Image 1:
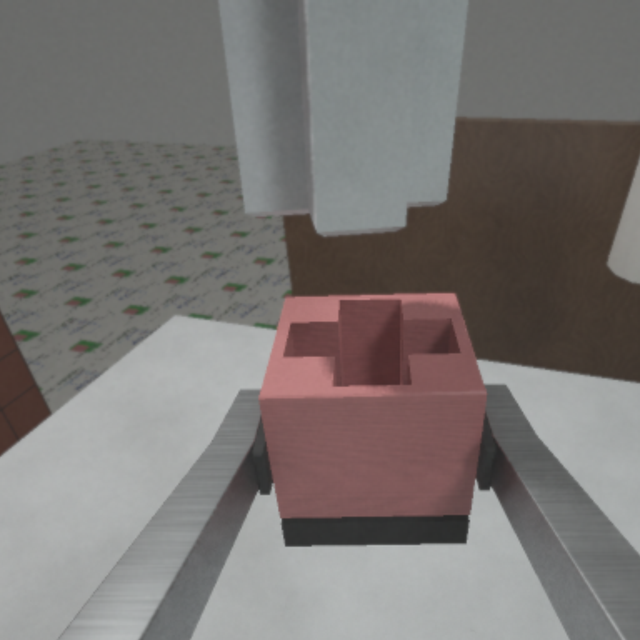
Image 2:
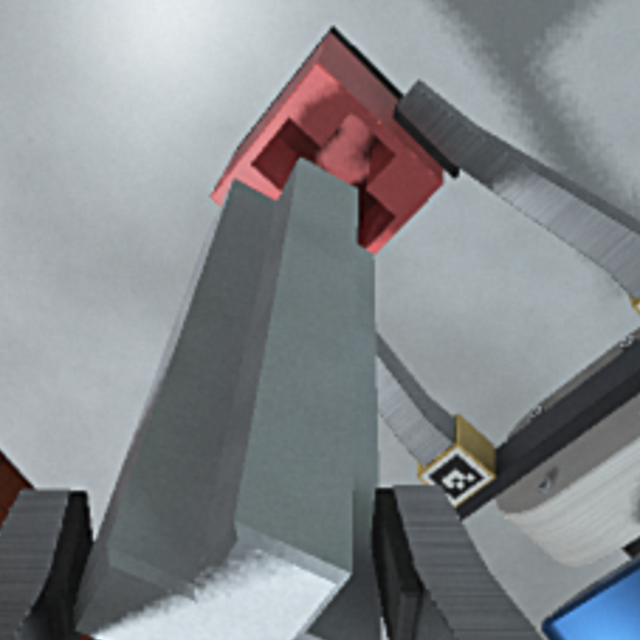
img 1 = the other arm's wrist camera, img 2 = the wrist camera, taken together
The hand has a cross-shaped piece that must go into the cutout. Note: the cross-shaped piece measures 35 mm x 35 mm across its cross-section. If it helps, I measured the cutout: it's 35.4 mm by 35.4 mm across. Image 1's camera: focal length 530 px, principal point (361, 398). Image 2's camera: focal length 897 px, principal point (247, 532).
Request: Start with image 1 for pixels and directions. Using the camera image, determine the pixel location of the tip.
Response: (341, 199)
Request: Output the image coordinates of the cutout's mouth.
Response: (371, 337)
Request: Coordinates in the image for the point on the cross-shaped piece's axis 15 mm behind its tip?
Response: (340, 107)
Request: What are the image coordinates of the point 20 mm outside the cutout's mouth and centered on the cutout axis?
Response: (369, 243)
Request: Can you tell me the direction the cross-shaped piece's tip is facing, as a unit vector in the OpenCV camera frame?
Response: [-0.01, 0.78, 0.63]
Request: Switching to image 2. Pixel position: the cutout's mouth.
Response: (323, 191)
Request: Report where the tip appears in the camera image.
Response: (290, 241)
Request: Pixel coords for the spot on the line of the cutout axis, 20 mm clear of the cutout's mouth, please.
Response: (315, 220)
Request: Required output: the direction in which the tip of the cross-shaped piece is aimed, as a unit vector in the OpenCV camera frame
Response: [0.10, -0.63, 0.77]
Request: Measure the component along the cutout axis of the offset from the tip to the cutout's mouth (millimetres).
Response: 27.5
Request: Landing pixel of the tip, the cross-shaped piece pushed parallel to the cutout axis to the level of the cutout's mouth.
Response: (304, 199)
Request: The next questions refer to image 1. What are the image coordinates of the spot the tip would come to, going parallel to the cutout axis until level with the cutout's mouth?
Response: (348, 332)
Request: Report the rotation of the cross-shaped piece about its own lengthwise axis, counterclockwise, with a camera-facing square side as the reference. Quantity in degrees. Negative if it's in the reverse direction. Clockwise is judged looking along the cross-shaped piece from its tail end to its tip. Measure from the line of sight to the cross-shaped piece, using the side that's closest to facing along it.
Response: 10
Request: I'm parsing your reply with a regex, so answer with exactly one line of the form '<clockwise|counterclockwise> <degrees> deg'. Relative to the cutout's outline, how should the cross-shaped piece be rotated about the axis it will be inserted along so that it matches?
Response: clockwise 12 deg
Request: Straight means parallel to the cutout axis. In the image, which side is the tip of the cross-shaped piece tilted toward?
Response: Left
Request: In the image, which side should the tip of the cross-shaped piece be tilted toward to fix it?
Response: Right
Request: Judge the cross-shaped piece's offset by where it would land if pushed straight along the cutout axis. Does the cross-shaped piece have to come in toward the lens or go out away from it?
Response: in
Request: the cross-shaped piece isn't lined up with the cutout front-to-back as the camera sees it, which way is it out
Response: back, away from the camera
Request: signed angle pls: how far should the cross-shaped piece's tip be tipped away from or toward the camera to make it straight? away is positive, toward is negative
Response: -2°
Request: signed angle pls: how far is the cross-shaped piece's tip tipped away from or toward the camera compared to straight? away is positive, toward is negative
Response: +2°
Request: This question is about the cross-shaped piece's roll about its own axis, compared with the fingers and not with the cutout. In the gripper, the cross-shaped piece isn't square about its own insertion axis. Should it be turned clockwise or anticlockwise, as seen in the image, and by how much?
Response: anticlockwise, 26°
